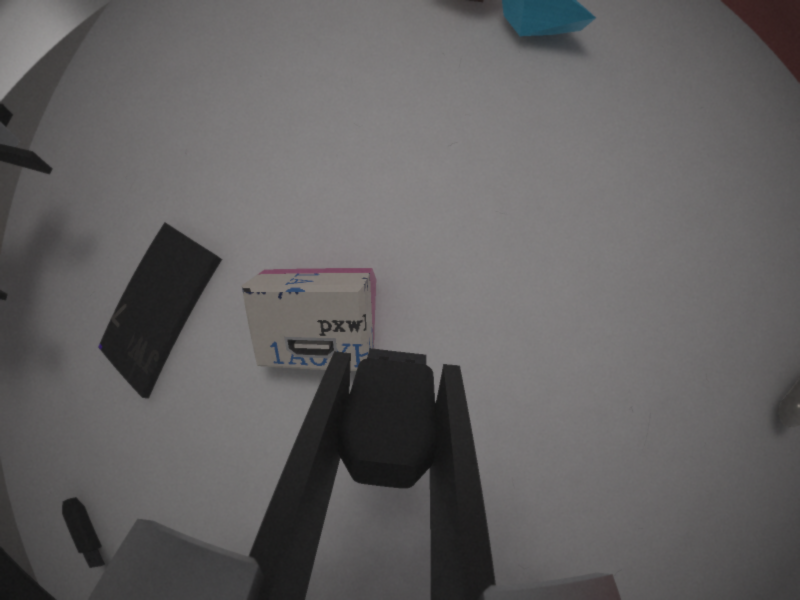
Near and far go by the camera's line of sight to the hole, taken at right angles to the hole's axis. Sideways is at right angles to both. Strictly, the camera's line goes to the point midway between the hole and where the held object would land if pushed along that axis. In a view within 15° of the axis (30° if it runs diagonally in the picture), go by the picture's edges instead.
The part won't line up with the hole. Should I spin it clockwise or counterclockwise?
Spin it 7° counterclockwise.
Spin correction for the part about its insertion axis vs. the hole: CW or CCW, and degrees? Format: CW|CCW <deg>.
CCW 7
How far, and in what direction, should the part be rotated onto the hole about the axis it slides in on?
7 degrees counterclockwise
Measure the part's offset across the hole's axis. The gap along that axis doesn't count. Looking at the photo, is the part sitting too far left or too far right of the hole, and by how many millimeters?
Too far right, 23.2 mm
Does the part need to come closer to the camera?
No.
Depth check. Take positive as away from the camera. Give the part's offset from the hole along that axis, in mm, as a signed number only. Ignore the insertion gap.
-15.5
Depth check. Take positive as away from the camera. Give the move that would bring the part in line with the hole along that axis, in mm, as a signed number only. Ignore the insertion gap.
+15.5
